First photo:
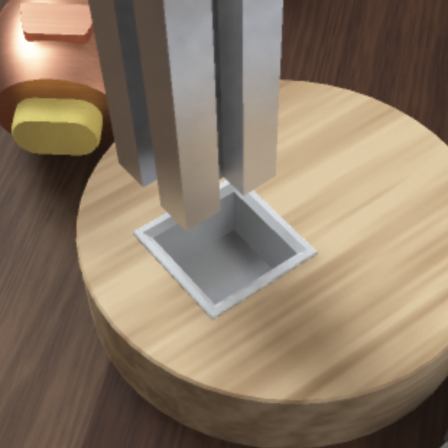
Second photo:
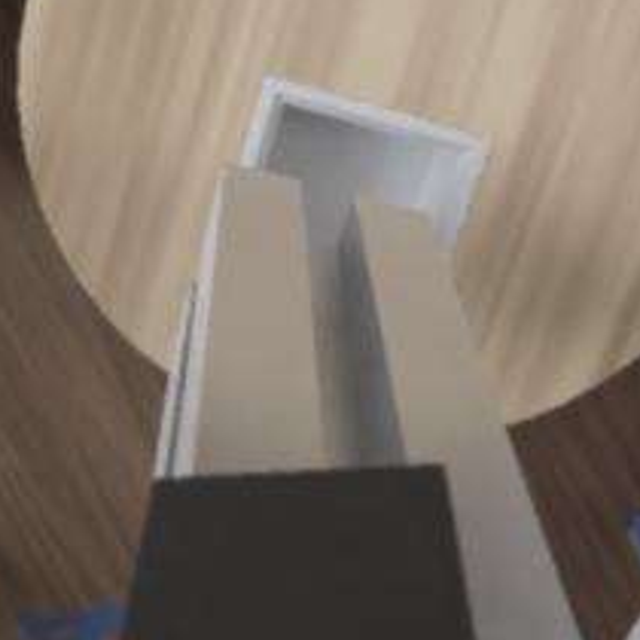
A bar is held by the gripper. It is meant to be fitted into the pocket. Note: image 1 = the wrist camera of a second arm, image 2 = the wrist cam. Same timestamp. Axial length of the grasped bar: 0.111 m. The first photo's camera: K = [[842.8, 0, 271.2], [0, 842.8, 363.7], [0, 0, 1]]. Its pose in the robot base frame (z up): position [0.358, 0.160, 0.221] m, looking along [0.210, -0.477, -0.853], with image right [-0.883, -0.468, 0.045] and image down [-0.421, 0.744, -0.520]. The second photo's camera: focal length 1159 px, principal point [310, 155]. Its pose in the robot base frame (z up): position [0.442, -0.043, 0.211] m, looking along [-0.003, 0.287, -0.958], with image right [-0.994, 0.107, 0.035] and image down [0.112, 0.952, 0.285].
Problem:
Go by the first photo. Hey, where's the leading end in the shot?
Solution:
[197, 169]

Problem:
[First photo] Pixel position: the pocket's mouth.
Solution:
[225, 241]

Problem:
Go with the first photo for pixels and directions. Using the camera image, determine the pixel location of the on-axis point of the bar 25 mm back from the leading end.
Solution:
[191, 98]

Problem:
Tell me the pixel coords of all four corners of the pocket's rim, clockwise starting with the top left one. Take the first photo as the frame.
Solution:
[152, 233], [234, 187], [298, 249], [214, 300]

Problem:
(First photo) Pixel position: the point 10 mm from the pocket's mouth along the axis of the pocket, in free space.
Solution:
[224, 218]

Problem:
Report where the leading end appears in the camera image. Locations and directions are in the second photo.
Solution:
[299, 280]

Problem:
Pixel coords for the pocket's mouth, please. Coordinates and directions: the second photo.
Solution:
[346, 215]

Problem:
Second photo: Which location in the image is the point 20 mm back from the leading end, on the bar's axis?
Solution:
[303, 345]

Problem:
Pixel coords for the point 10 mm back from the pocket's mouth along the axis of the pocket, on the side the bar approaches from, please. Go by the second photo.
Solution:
[350, 237]

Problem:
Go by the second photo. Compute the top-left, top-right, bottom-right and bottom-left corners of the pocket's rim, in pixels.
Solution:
[284, 106], [461, 156], [404, 319], [233, 274]

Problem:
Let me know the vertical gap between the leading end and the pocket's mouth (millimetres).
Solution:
24.9

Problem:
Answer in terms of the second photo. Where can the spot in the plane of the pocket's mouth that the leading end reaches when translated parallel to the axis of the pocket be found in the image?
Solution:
[295, 222]

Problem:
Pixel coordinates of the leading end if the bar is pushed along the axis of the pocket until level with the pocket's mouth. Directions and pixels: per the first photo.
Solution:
[199, 230]

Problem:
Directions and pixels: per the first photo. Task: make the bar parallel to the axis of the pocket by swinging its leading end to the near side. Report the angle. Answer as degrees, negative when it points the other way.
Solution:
2

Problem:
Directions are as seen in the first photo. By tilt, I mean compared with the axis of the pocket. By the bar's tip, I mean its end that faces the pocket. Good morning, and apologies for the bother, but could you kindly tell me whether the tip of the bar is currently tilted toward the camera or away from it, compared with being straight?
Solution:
Away

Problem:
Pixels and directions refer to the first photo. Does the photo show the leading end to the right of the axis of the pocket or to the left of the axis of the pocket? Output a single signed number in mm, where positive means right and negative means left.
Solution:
-7.3

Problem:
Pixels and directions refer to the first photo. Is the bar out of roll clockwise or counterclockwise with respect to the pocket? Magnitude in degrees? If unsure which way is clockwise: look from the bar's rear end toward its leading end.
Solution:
1 deg counterclockwise

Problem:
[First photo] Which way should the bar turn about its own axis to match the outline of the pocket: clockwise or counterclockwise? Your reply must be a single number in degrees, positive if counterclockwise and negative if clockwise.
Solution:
-1

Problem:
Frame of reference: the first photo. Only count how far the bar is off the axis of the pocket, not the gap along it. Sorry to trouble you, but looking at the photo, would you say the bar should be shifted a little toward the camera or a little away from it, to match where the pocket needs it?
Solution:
toward

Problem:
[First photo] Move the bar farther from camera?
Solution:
No
